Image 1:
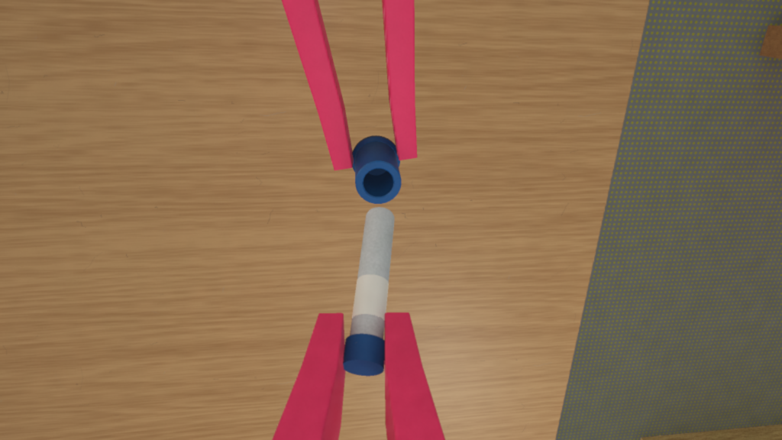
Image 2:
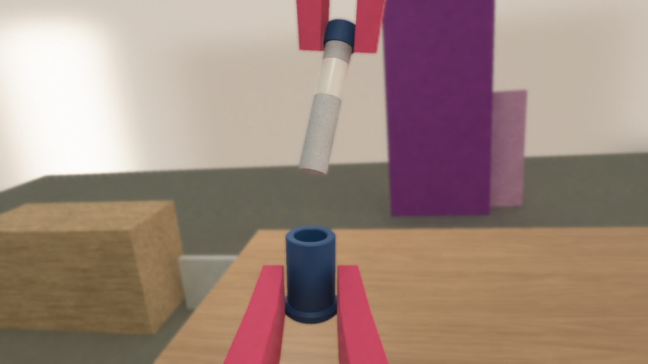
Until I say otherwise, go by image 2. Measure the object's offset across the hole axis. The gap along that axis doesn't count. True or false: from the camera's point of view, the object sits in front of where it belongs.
False

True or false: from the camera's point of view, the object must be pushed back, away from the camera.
False

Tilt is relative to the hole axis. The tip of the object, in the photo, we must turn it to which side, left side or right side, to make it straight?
right

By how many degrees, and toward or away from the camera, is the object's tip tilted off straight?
27 degrees, toward the camera.

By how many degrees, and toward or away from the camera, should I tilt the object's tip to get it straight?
27 degrees, away from the camera.

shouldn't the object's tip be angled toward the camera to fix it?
no

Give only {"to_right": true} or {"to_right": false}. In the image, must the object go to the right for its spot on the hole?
{"to_right": false}

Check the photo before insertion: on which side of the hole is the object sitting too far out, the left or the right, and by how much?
The right, 0.8 mm
